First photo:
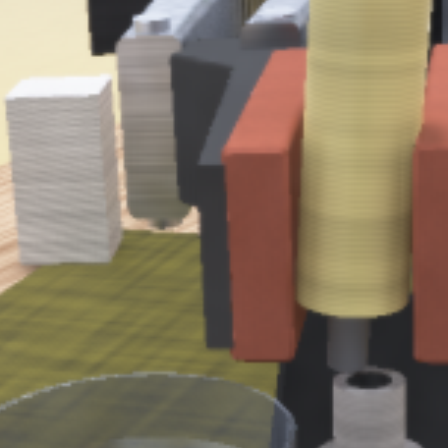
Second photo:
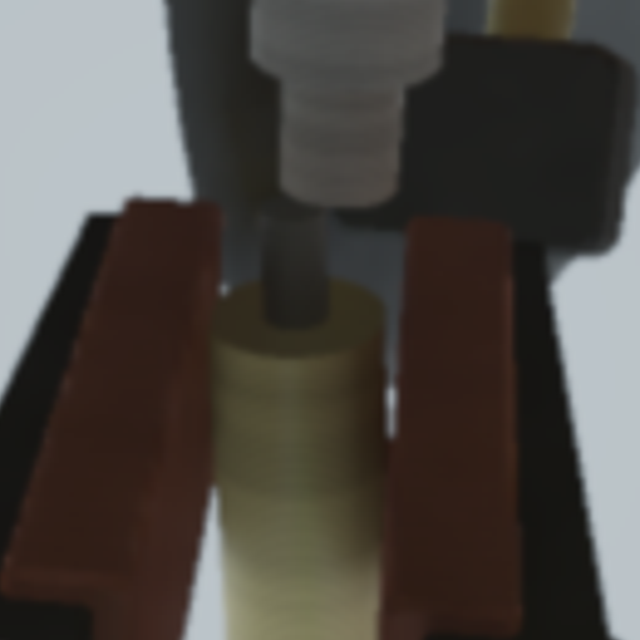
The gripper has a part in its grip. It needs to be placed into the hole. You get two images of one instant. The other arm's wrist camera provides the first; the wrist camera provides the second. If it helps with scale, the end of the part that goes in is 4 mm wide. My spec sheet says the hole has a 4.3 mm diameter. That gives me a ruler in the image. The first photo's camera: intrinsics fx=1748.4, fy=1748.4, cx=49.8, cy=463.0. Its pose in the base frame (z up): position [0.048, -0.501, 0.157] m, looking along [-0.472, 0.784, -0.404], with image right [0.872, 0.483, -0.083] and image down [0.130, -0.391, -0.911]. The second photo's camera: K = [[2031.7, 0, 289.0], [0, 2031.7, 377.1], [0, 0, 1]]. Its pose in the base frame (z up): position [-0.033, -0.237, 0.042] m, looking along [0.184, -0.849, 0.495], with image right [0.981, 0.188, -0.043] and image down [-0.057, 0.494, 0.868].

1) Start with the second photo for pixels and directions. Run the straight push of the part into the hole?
No. Tilt the part's tail end 4° left, pivoting on its tip. Shift the part 2.6 mm right and 3.3 mm away from the camera. Then push it straight in.
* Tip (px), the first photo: (346, 365)
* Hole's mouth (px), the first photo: (369, 380)
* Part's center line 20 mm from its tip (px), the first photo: (359, 171)
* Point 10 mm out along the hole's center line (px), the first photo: (368, 284)
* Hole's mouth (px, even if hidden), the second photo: (337, 183)
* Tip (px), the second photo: (292, 207)
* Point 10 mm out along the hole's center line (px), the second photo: (329, 328)
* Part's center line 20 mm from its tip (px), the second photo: (302, 492)
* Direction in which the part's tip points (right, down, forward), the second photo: [-0.03, -0.87, -0.49]
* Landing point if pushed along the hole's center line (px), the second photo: (293, 203)
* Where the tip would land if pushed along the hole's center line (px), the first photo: (346, 367)
